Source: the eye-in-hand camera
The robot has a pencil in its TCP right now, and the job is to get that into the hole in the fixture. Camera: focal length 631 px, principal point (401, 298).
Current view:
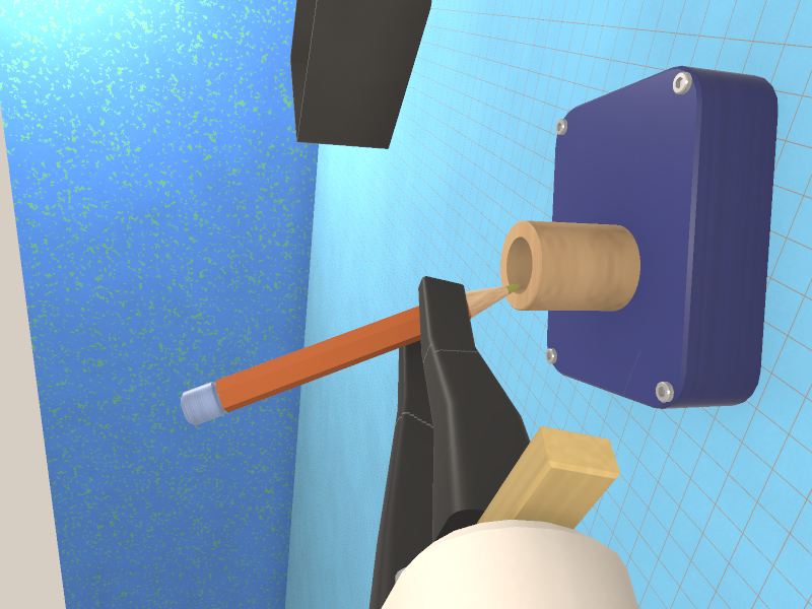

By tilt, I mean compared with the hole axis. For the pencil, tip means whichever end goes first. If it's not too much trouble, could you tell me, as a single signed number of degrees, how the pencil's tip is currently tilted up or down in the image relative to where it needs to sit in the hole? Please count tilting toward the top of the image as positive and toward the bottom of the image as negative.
+21°

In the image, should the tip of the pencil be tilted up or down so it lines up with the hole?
down

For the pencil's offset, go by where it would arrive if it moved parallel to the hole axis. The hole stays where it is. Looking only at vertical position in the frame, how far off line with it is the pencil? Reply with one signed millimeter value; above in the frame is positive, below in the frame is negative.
-5 mm

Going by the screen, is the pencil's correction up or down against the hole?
The correction is up on the screen.

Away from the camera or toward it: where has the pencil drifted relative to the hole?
Toward it

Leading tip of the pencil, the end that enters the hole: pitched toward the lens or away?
Toward the lens
